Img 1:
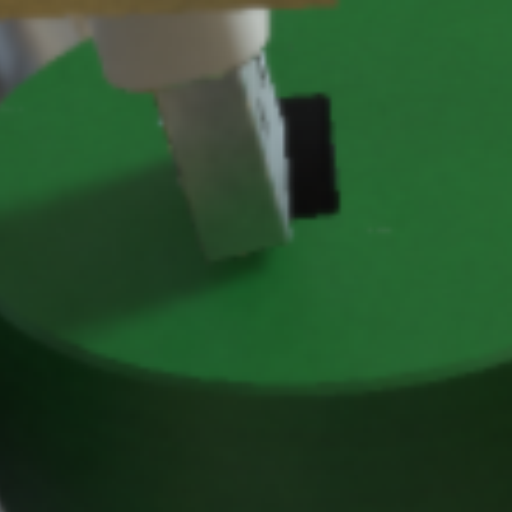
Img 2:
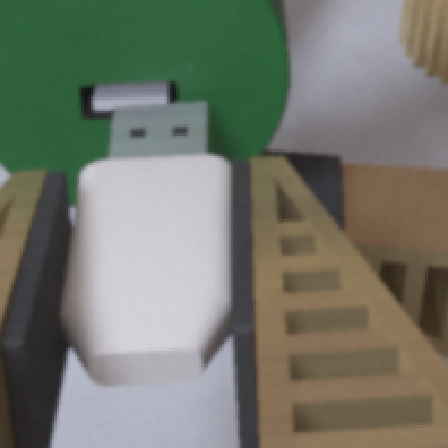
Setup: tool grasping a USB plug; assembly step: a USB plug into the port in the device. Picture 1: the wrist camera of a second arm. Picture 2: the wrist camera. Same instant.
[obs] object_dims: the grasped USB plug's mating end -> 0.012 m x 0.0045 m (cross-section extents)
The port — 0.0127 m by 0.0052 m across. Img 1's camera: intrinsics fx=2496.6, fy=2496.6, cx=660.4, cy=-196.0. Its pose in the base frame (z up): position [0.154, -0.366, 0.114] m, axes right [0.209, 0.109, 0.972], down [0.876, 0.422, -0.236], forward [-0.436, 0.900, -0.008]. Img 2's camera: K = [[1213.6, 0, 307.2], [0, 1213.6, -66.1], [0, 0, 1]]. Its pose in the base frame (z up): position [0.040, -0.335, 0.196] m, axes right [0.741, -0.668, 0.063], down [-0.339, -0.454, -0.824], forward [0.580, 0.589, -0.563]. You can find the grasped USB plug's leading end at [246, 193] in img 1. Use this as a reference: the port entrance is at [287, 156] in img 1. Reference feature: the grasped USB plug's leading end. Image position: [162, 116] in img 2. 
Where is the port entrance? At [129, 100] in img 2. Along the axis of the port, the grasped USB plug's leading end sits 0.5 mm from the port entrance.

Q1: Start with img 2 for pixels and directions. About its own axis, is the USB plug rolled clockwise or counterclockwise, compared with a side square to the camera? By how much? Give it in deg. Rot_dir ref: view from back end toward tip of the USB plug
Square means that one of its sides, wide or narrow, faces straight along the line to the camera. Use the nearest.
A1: 8° counterclockwise

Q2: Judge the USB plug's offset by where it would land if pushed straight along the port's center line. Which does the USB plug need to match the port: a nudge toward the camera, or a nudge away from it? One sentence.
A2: It needs a nudge toward the camera.

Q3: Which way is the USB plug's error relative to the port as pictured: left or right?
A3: Right

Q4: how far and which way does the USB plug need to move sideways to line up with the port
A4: 4 mm left

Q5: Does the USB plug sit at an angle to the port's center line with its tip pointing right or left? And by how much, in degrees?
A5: 1° left

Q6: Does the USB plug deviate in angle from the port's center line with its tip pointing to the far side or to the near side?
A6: Near side

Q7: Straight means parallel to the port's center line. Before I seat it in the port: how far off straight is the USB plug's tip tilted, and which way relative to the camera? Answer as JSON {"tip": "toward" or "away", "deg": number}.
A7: {"tip": "toward", "deg": 9}
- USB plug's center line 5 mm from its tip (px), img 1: [223, 115]
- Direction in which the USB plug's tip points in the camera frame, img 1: [0.17, 0.89, 0.43]
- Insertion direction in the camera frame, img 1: [0.01, 0.91, 0.41]
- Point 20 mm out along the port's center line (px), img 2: [116, 190]
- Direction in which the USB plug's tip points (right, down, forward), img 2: [-0.06, -0.53, 0.85]
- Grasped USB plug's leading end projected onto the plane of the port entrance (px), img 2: [162, 114]
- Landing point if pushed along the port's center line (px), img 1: [246, 201]

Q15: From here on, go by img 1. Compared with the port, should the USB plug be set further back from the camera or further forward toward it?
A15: Further back

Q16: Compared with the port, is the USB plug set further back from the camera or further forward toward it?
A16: Further forward

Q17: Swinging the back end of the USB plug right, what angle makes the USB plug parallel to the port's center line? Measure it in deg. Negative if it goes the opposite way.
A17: 9

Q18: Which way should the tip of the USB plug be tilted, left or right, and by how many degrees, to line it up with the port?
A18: Left, 9 degrees
